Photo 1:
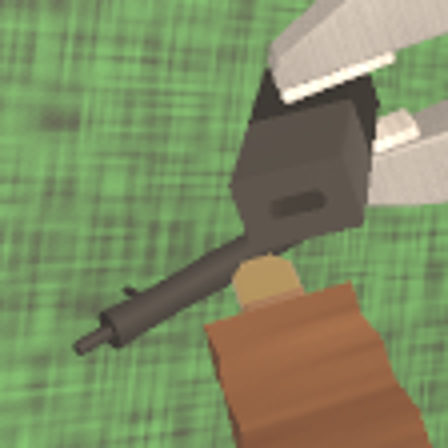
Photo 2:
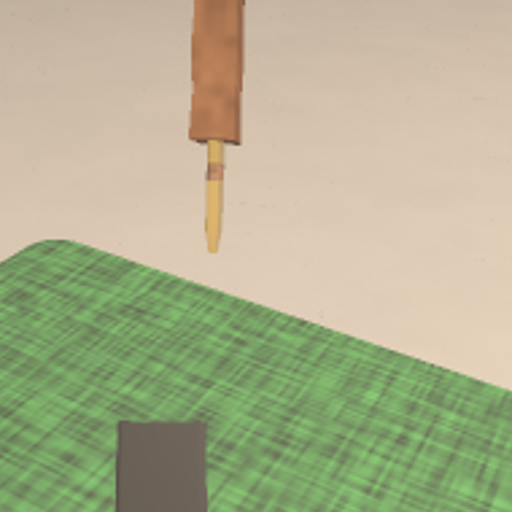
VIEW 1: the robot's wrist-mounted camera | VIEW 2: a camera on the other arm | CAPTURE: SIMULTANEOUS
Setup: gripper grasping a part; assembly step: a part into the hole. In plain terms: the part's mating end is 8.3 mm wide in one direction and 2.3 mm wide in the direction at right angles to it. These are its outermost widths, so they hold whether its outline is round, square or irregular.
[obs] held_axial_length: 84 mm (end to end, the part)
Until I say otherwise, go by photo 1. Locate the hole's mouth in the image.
(296, 204)

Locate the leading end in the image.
(257, 262)

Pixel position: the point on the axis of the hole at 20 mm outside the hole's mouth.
(280, 279)

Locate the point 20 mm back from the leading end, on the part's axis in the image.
(287, 336)

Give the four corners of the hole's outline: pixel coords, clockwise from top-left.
(264, 201), (321, 188), (328, 206), (271, 220)

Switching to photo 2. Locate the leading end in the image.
(213, 252)

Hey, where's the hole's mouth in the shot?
(161, 427)

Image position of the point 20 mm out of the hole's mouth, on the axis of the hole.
(163, 299)

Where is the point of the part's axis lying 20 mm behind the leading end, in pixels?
(216, 129)

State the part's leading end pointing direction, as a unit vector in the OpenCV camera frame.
[-0.03, 1.00, 0.01]

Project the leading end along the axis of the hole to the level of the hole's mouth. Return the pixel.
(214, 427)

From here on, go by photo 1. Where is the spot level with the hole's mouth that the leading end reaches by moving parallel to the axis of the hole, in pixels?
(283, 159)

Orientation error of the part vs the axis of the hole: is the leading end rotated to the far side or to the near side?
far side

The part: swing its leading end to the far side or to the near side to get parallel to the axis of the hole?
near side

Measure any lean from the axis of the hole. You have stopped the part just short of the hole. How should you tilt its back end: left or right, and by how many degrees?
Left, 17°

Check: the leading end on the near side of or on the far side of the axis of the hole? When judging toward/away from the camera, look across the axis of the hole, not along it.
near side

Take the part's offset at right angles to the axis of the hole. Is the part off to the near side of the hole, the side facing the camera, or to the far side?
near

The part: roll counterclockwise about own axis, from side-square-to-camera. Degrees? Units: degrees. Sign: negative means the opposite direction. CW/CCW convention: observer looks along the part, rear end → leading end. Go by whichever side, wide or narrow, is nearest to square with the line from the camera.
-9

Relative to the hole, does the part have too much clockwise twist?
Yes.

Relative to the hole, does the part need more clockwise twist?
No.
